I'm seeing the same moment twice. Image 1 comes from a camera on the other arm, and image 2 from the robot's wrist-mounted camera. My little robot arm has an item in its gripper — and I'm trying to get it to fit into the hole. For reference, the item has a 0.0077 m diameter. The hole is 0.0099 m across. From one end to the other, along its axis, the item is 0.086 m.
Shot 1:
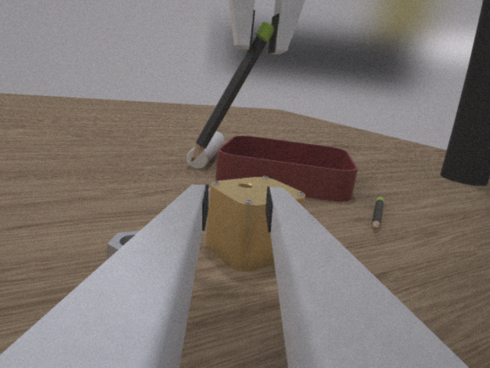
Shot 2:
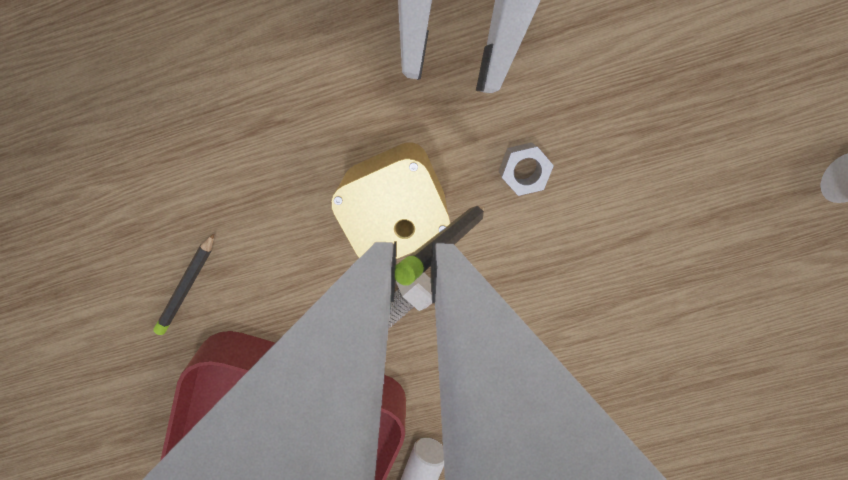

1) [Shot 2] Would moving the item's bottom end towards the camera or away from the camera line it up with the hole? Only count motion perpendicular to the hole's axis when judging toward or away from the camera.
away
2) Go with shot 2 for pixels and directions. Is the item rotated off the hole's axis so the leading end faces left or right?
right
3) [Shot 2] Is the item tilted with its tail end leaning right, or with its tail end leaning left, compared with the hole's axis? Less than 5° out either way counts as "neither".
left
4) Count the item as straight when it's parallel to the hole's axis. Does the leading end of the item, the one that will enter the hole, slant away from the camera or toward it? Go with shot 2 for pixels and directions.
away
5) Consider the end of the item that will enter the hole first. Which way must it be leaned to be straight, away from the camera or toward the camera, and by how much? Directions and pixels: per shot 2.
Toward the camera, 7.0°
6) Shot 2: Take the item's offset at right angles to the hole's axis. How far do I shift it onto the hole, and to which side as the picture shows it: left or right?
41 mm to the left
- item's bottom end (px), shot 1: (191, 161)
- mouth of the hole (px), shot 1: (245, 185)
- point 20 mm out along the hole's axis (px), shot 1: (248, 156)
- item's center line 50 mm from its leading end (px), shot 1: (234, 85)
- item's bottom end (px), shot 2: (483, 207)
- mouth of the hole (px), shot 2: (404, 229)
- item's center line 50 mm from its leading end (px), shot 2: (444, 240)
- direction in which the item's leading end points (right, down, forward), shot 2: [0.41, -0.31, 0.86]
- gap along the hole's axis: 19 mm
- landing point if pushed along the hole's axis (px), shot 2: (478, 195)
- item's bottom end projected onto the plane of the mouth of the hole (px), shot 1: (189, 192)
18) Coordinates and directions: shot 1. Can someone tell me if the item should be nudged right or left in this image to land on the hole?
It should be nudged right.
